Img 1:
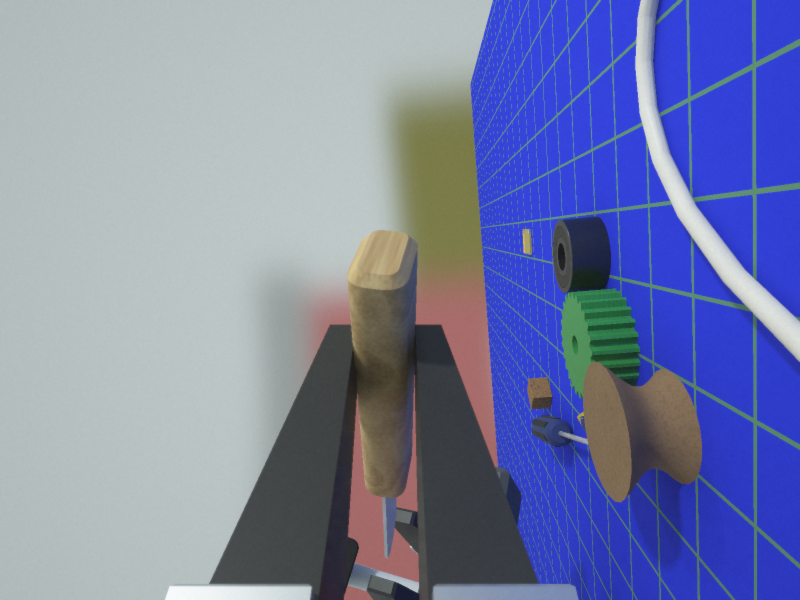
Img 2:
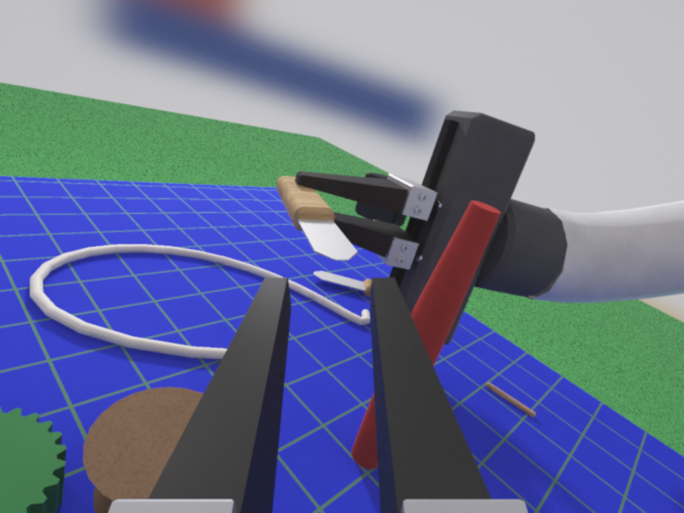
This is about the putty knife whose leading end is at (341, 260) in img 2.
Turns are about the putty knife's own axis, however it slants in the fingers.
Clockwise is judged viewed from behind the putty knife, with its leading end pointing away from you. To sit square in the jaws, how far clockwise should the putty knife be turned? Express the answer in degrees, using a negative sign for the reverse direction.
-10.4
